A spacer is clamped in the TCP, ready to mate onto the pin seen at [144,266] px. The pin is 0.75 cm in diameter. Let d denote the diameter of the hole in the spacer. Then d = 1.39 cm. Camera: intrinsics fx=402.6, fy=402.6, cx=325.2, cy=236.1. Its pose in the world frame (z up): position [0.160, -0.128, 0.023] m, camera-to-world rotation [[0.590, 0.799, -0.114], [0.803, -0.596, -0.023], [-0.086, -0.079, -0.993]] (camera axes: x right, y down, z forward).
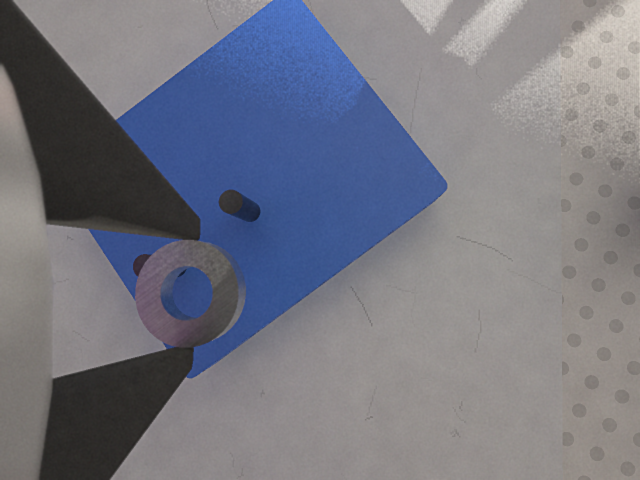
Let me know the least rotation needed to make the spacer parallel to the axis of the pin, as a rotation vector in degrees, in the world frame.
[0, 0, 0]
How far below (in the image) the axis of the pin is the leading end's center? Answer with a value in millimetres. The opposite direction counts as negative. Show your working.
Leading end at (197, 291), pin at (144, 266)
Gap along the axis ≈ 11.2 mm
Pushed straight on, it lands at (212, 289)
Its miss has a component of 26.7 px toward the bottom of the picture
Scale that way ≈ 3.32 px/mm
Offset = 26.7 / 3.32 = 8.0 mm
So: +8.0
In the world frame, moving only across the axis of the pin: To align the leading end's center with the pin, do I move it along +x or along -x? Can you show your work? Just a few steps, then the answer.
Move toward the bottom of the picture ≈ -8.0 mm, along [0.83, -0.55, 0.00]
Move to the far side ≈ 21.0 mm, along [-0.55, -0.83, 0.00]
x: -8.0 × 0.83 + 21.0 × -0.55 = -18.2 mm
So: -x
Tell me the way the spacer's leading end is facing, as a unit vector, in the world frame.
[0.00, 0.00, -1.00]
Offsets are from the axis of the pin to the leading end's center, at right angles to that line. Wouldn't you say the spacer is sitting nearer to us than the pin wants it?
Yes
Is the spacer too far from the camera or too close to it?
Too close to the camera, by 21.0 mm.
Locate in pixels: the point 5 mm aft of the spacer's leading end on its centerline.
(189, 292)
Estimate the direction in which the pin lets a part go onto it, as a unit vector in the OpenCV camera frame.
[0.09, 0.08, 0.99]
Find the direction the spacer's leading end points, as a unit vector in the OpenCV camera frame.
[0.09, 0.08, 0.99]
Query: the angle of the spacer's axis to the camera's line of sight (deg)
23°
